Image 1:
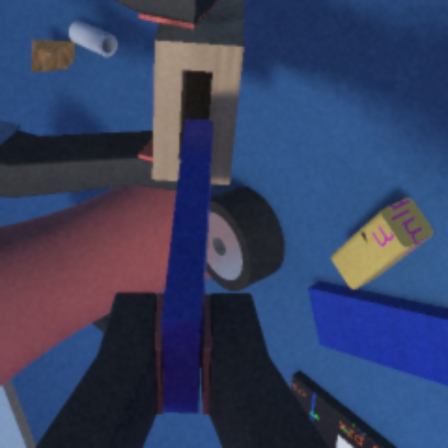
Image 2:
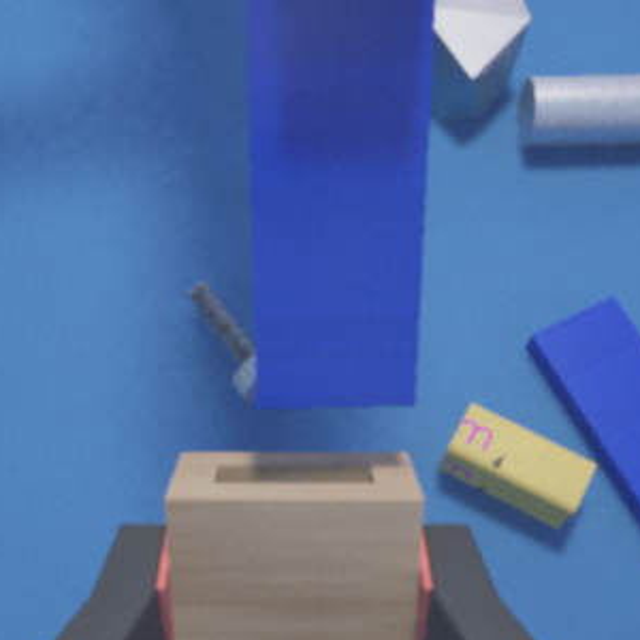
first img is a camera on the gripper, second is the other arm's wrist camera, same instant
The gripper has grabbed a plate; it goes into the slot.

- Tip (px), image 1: (198, 163)
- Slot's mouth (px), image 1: (194, 117)
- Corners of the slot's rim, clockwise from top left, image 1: (182, 69), (212, 71), (206, 161), (178, 159)
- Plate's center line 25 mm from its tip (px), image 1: (193, 222)
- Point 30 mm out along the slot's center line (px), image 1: (187, 181)
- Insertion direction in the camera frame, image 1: [0.06, -0.67, 0.74]
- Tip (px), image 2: (334, 402)
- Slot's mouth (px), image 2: (294, 474)
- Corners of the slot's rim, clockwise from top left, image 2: (217, 466), (370, 466), (374, 483), (213, 483)
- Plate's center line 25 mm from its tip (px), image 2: (336, 239)
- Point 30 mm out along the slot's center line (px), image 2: (294, 287)
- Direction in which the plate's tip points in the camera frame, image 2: [0.01, 0.92, 0.39]
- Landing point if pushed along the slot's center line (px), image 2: (333, 470)
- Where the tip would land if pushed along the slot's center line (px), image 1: (200, 140)
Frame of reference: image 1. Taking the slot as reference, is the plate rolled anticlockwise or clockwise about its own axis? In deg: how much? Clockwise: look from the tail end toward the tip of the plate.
2 deg anticlockwise
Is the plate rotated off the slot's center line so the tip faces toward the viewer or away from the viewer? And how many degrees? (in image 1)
0 deg
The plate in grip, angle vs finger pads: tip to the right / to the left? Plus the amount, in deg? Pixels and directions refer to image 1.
3 deg right
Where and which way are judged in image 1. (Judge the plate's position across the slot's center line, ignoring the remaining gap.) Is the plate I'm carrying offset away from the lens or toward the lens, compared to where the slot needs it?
It's offset away from the lens.
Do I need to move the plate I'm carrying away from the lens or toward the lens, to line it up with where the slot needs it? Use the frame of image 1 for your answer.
I need to move it toward the lens.
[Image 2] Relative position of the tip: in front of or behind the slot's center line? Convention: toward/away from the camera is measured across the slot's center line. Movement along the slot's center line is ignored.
Behind
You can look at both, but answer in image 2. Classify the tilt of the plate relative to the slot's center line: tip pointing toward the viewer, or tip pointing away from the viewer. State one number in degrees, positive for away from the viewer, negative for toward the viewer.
0
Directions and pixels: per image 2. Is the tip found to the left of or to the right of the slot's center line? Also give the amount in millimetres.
6.4 mm right
